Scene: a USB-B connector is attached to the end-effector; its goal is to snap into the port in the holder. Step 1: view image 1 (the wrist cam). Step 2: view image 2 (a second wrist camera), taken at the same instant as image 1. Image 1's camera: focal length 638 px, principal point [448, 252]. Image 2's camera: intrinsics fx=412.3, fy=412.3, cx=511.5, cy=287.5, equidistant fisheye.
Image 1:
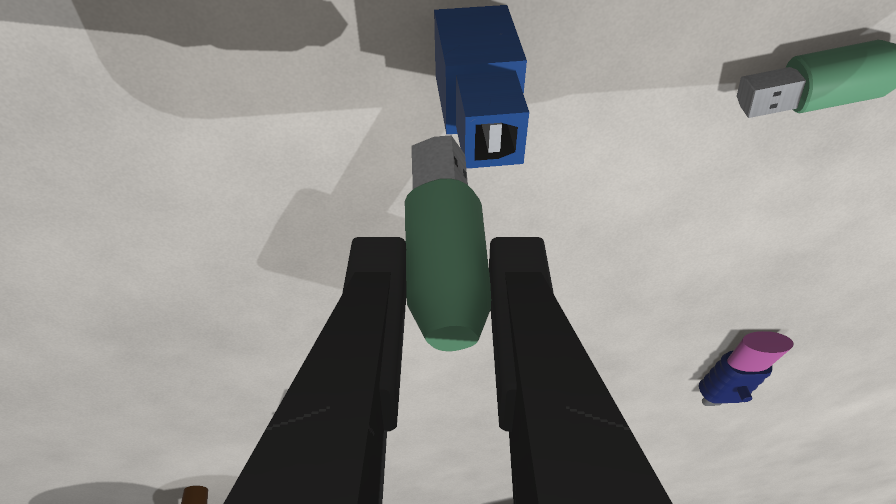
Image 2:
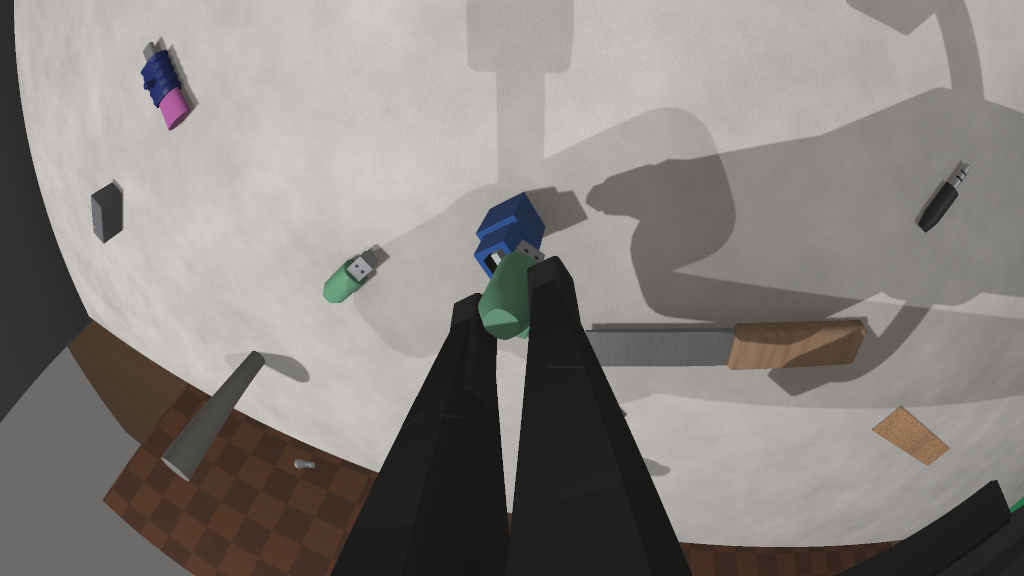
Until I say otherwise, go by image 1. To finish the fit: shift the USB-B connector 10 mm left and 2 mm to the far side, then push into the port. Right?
Not yet. That move goes the wrong way. Tilt the USB-B connector's back end 5° right and 5° to the near side, pivoting on its leading end. Twist it 27° clockwise, as seen from its back end. Move the USB-B connector 10 mm right and 2 mm to the far side. Then push it straight in.
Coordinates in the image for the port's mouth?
[495, 141]
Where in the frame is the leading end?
[440, 151]
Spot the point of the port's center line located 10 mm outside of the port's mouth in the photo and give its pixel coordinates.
[505, 178]
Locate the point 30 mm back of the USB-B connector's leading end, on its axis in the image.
[449, 294]
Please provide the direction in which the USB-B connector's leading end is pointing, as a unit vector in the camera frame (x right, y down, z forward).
[-0.05, -0.82, 0.57]
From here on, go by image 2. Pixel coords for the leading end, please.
[527, 255]
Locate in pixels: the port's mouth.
[498, 263]
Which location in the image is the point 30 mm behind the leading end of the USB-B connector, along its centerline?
[507, 307]
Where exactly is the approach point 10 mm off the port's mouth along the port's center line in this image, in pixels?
[491, 281]
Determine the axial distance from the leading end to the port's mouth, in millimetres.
2 mm
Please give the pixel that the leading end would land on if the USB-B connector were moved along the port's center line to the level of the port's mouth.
[528, 252]
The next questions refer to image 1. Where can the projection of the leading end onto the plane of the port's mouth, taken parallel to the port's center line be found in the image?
[438, 143]
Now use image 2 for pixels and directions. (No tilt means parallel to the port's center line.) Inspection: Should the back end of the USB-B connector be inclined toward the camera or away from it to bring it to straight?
The back end should be inclined 7° away from the camera.
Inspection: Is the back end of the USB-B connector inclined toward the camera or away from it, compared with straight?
The back end is inclined 7° toward the camera.
